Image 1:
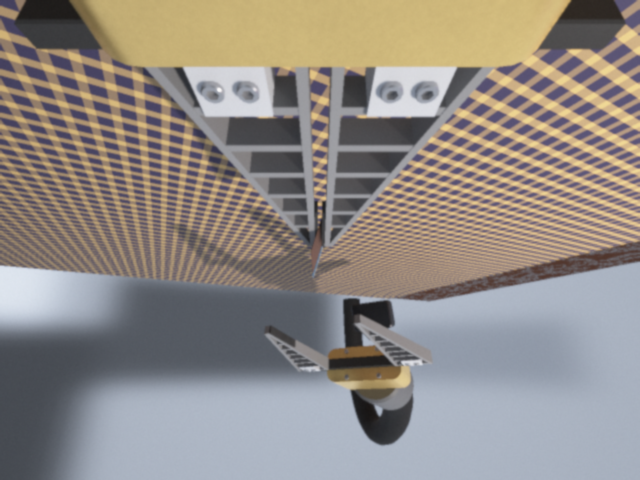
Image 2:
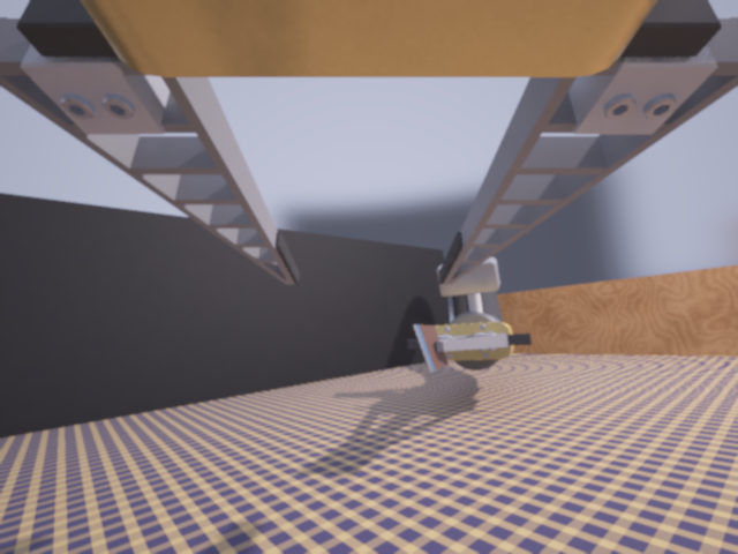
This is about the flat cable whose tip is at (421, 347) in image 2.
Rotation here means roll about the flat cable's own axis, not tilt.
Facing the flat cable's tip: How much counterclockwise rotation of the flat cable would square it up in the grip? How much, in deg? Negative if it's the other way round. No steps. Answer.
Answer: -16

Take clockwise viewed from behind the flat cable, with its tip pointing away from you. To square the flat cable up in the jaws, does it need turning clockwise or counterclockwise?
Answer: Counterclockwise
